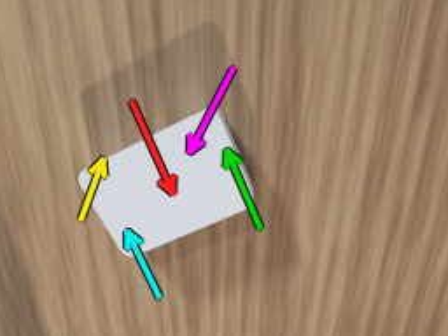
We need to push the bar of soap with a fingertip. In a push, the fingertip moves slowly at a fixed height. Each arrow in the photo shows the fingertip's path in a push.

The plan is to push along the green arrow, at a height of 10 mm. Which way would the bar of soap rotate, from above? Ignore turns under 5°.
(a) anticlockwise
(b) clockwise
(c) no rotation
a
